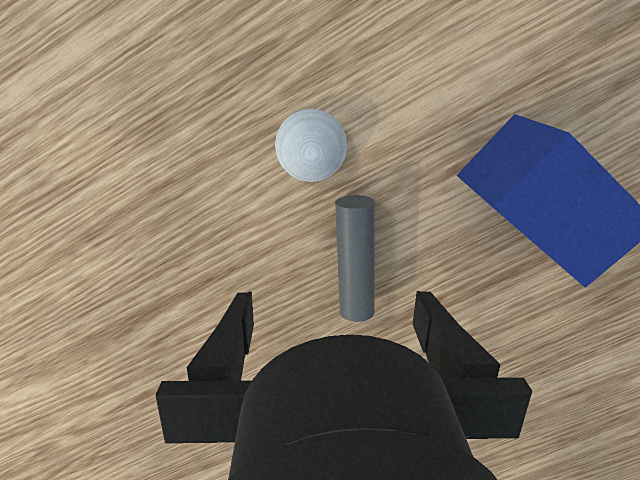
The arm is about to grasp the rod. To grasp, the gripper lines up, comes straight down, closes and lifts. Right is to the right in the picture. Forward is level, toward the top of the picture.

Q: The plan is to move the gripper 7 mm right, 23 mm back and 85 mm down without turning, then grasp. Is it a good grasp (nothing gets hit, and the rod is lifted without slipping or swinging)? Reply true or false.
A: true

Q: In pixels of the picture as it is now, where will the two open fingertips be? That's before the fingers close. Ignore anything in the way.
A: (285, 259) and (389, 259)

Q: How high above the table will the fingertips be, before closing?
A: 12 mm

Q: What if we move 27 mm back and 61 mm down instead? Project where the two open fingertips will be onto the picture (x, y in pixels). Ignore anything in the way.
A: (269, 286) and (383, 286)

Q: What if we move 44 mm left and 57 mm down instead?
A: (177, 244) and (300, 244)

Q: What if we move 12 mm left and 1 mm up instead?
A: (221, 310) and (384, 309)

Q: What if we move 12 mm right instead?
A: (285, 308) and (445, 307)
